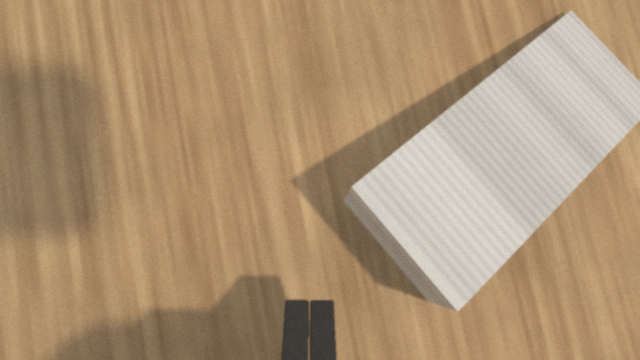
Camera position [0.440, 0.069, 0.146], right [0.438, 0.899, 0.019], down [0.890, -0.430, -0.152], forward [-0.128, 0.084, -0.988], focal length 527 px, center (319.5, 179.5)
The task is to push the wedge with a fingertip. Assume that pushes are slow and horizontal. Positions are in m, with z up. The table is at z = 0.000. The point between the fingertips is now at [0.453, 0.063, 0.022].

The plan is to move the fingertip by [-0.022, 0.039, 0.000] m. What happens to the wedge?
It slides, and turns clockwise by about 15° (seen from above).

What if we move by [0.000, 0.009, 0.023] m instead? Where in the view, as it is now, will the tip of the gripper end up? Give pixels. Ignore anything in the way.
[352, 313]

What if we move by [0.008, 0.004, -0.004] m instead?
[339, 341]

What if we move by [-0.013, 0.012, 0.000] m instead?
[331, 245]
